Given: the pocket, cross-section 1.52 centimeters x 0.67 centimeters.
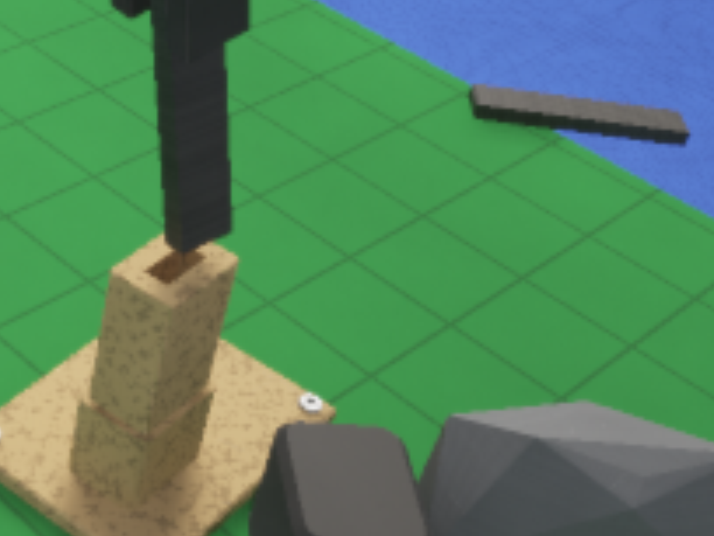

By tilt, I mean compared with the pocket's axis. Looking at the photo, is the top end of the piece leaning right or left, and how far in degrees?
Left, 14°
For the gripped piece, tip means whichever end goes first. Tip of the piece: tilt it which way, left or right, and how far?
14° to the left
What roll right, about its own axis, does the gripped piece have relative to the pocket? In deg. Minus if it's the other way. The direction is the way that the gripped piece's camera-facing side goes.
-14
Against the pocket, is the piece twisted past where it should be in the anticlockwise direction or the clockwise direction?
clockwise
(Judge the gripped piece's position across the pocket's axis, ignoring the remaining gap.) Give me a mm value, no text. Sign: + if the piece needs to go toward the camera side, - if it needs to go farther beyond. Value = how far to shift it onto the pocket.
3.1
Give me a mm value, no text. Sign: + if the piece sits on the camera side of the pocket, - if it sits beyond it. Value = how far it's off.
-3.1
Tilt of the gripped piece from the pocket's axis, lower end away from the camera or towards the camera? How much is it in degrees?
towards, 8°
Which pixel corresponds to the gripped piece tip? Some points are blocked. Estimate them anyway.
[199, 241]
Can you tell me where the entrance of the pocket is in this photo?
[175, 263]
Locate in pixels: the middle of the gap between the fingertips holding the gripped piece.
[179, 17]
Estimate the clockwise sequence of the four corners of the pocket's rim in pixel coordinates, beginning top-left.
[143, 271], [183, 242], [207, 256], [167, 285]
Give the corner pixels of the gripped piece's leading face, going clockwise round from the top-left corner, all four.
[171, 248], [214, 228], [227, 235], [183, 254]
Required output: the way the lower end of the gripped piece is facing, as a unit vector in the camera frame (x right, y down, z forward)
[0.11, 0.87, 0.47]
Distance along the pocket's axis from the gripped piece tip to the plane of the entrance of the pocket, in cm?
0.52 cm
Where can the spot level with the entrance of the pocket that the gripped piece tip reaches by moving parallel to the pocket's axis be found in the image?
[195, 259]
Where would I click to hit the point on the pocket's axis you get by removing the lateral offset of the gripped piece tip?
[179, 245]
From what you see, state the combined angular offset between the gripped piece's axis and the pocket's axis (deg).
16°
